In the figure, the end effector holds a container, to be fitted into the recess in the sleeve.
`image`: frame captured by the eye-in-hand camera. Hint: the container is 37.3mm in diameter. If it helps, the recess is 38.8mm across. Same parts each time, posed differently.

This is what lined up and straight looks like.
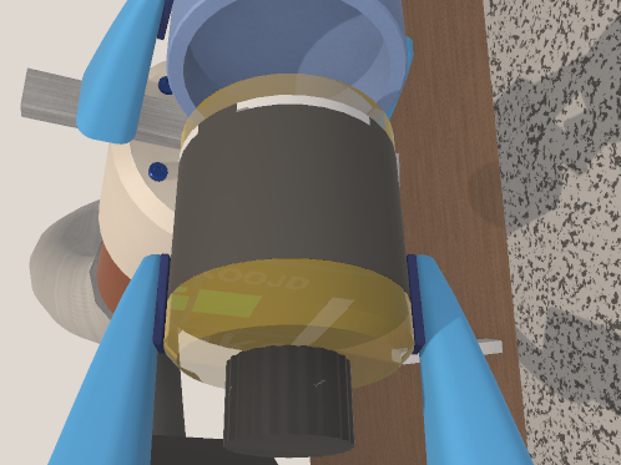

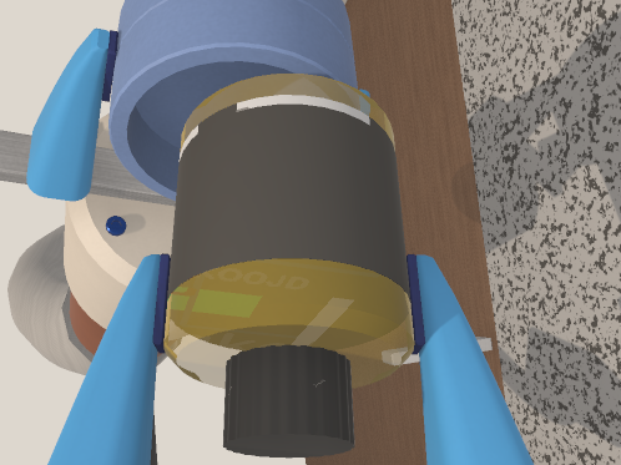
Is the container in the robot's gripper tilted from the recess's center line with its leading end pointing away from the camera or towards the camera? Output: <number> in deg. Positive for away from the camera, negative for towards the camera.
0
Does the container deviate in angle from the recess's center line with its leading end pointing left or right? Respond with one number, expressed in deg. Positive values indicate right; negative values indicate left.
+2
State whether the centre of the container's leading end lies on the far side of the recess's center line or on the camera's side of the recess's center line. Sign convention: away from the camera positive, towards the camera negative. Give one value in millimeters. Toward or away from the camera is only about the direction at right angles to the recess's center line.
-0.8
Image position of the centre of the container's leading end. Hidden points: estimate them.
(286, 143)

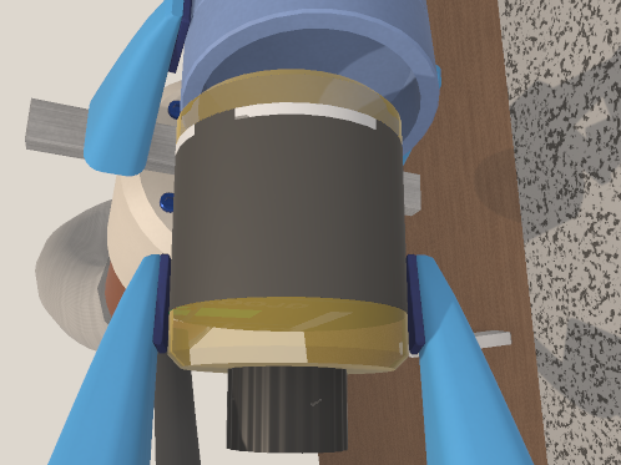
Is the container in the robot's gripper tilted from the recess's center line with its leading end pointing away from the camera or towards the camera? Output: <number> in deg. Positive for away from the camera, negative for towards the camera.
-13
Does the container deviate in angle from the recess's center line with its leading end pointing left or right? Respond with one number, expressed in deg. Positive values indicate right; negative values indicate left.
+2
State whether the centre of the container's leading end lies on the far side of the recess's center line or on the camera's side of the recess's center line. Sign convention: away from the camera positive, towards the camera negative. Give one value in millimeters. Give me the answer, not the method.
-3.4
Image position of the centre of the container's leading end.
(288, 123)

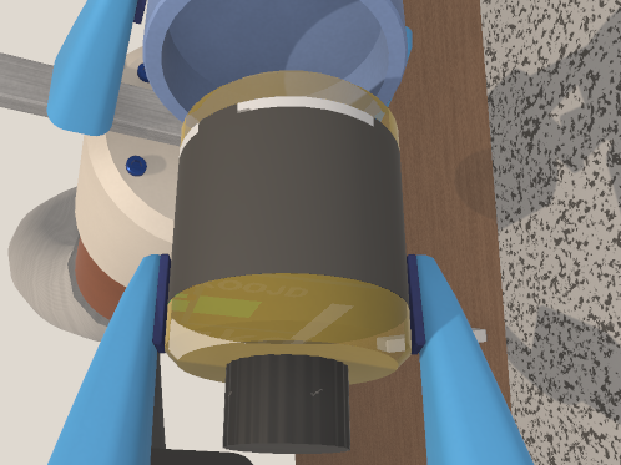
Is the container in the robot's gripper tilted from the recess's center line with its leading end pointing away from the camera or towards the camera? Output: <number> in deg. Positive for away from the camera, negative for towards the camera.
-4
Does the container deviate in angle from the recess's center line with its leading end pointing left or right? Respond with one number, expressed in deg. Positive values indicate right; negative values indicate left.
+1
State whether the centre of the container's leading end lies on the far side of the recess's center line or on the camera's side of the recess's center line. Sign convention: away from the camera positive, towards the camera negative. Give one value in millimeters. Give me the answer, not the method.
+5.4
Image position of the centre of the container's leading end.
(288, 135)

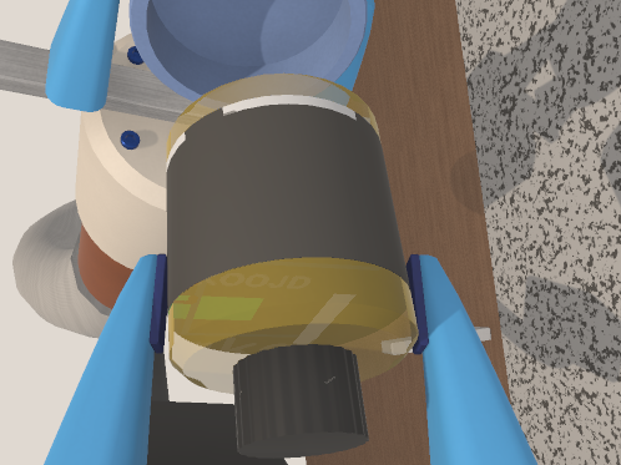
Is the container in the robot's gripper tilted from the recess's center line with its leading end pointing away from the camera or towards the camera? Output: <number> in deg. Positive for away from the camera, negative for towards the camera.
0
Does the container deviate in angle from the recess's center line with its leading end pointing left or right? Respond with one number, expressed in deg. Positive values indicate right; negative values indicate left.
-3
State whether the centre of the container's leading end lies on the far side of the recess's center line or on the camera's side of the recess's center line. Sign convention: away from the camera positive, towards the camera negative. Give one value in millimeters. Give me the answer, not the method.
+2.9
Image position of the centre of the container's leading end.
(271, 144)

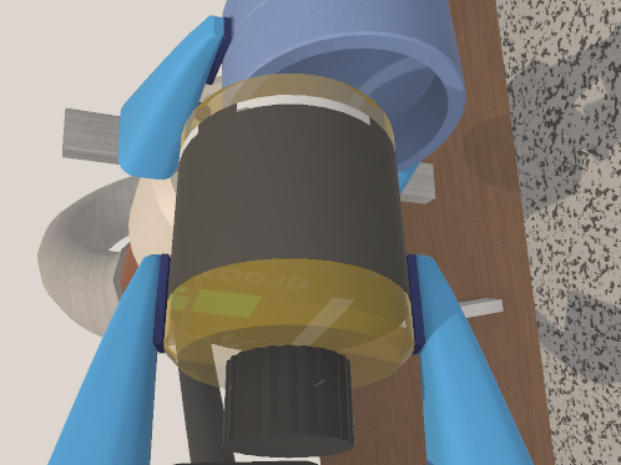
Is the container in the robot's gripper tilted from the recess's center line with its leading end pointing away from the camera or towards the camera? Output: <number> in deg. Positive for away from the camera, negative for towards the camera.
+4
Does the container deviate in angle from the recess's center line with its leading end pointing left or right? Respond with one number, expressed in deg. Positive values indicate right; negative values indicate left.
+3
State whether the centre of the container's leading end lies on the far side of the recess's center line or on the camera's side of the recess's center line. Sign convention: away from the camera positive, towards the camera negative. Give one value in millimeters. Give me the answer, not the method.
-5.3
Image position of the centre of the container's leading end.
(286, 143)

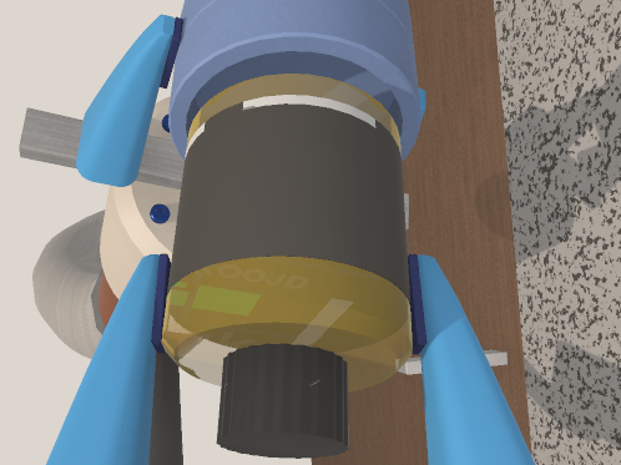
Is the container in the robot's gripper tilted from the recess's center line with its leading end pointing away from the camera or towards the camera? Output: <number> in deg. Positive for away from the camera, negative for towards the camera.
0
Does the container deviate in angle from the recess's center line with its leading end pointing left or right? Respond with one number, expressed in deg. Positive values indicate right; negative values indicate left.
+1
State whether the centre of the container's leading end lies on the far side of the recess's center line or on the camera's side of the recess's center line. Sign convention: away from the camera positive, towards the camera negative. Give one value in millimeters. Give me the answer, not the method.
-0.4
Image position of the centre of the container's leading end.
(293, 145)

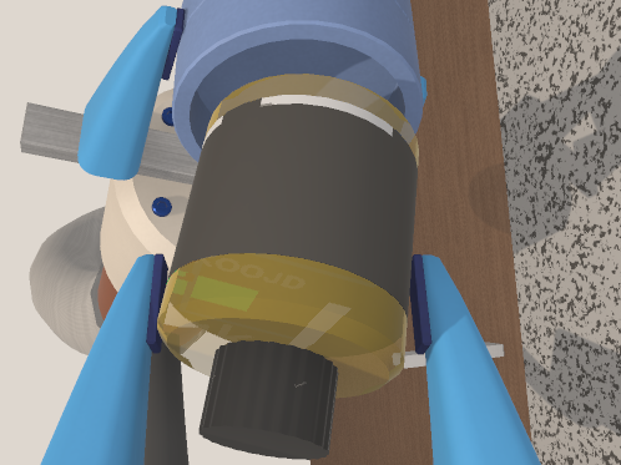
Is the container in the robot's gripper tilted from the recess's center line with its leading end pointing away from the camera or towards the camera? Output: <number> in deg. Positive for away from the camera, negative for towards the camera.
+1
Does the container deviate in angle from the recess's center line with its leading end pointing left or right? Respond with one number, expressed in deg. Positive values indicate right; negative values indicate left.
+9
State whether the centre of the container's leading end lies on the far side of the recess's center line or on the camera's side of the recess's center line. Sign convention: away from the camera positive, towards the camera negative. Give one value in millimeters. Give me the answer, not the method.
+0.2
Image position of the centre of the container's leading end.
(312, 146)
